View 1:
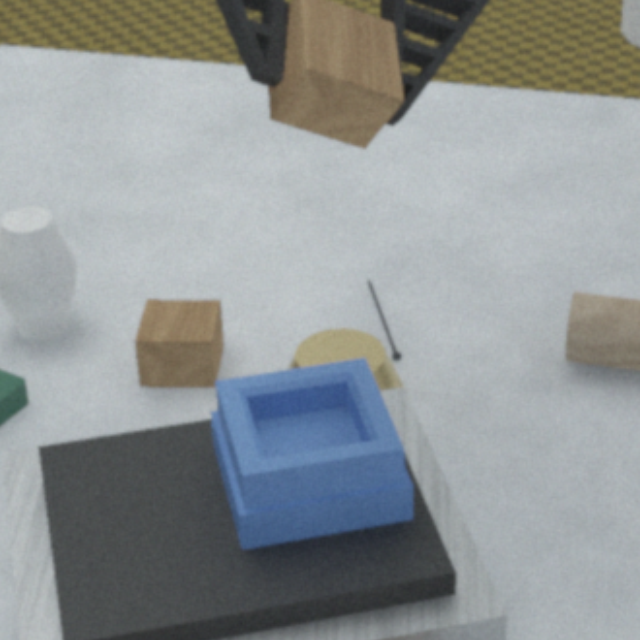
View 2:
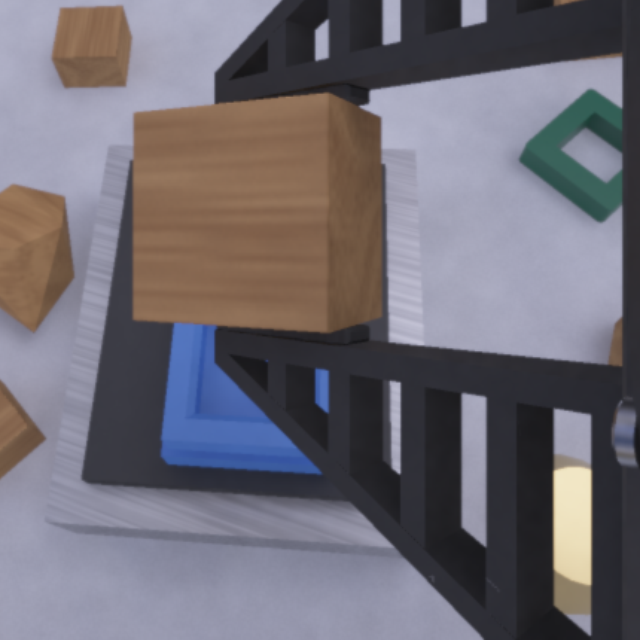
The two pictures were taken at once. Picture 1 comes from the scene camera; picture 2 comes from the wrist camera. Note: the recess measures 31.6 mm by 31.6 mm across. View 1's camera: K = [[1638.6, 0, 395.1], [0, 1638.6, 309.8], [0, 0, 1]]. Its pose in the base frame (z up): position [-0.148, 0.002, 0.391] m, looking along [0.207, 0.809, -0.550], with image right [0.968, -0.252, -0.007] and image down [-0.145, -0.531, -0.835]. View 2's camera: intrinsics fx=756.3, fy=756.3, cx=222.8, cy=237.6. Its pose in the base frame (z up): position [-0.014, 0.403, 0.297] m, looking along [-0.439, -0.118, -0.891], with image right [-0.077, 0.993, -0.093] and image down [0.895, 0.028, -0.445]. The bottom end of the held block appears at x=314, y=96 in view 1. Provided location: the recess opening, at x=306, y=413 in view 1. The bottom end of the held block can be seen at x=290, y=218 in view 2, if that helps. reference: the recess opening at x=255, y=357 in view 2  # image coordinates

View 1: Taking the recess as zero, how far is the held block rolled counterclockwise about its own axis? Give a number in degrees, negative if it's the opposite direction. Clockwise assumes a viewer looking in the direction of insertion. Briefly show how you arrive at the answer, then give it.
Across its bottom, its midline runs from x=266, y=80 to x=360, y=111
Matched to the recess, that would run from x=267, y=83 to x=360, y=108
So it's rolled about 4° clockwise
=> -4

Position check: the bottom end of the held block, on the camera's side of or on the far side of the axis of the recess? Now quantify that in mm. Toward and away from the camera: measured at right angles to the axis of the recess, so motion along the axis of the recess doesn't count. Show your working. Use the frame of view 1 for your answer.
View 1: bottom at x=314, y=96, recess at x=306, y=413
View 2: bottom at x=290, y=218, recess at x=255, y=357
Let g be the gap along the axis, d the offset away from view 1's camera, and s the offset to the right in view 1
s ≈ 5.9 mm
In view 1 it looks 86.0 mm out along the axis: 0.8 g + 0.6 d = 86.0
In view 2 it looks 9.1 mm across the axis (right is positive): 0.91 d - 0.41 s = 9.1
Solving: g = 98.0 mm, d = 12.7 mm
=> far side, 12.7 mm

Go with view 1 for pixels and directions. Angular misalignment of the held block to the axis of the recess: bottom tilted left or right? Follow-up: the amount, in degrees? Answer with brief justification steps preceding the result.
Bottom at x=314, y=96
20 mm back along its center line: x=349, y=48
If it were straight, that would be at x=311, y=27
The difference has a component of 36.7 px right
At about 3.78 px/mm, that's 36.7 / 3.78 = 9.7 mm
Its rear end leans asin(9.7 / 20) = 29° that way, so its bottom points left
=> left, 29°

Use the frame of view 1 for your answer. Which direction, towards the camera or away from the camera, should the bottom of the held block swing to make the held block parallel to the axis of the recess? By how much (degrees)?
towards, 20°

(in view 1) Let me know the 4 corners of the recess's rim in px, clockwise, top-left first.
x=245, y=391, x=346, y=375, x=371, y=436, x=264, y=454

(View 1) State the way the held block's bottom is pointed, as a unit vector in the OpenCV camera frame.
[-0.50, 0.55, 0.67]

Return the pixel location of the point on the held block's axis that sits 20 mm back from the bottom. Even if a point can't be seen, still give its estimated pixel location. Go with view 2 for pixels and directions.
x=228, y=214

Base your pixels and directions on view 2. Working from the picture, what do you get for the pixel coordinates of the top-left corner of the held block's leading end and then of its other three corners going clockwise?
x=209, y=131, x=382, y=117, x=382, y=316, x=209, y=307

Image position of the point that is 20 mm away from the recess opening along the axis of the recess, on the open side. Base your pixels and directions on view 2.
x=251, y=333

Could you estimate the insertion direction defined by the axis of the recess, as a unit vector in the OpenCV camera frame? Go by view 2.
[0.09, 0.44, 0.89]

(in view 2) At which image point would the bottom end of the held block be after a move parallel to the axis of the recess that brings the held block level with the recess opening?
x=295, y=388

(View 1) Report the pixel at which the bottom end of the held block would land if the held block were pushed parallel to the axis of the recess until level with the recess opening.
x=325, y=387
